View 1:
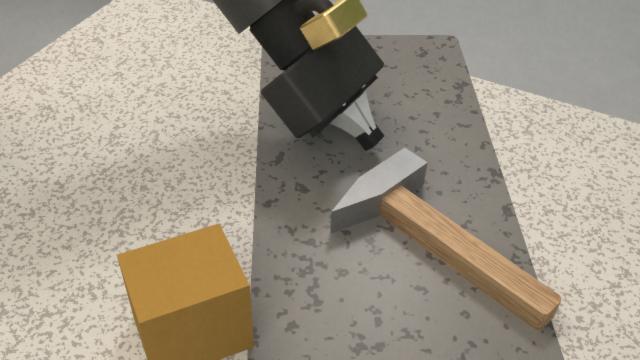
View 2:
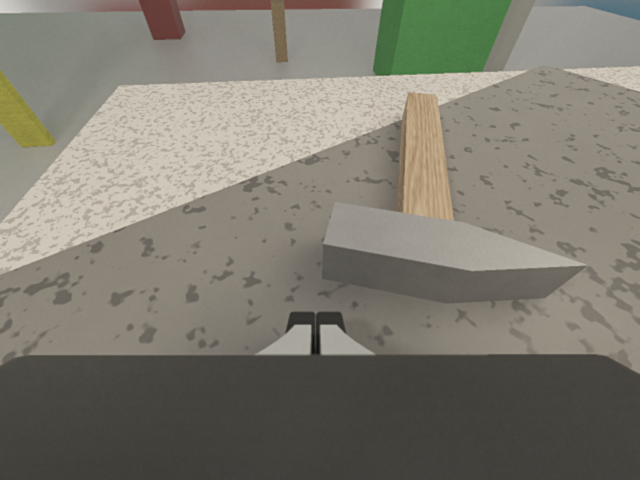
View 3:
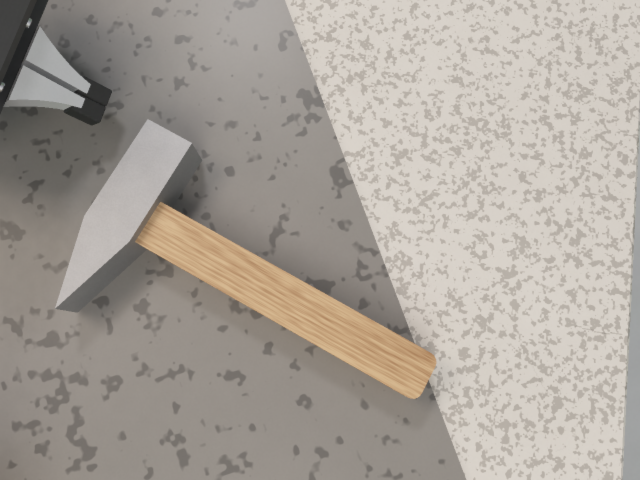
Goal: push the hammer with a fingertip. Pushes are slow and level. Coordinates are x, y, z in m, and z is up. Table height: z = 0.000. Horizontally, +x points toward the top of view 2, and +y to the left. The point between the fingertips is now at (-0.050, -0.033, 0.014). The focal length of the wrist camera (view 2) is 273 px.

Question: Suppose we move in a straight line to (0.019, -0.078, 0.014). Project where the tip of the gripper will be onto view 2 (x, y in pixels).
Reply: (400, 205)

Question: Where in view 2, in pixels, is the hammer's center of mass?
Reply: (417, 243)

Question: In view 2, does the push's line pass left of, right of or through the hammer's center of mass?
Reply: Left of it

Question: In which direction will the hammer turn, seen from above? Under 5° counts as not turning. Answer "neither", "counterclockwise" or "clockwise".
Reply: clockwise

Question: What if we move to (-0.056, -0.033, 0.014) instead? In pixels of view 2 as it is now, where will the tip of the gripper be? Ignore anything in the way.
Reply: (315, 346)

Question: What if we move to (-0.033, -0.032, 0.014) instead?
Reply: (314, 289)
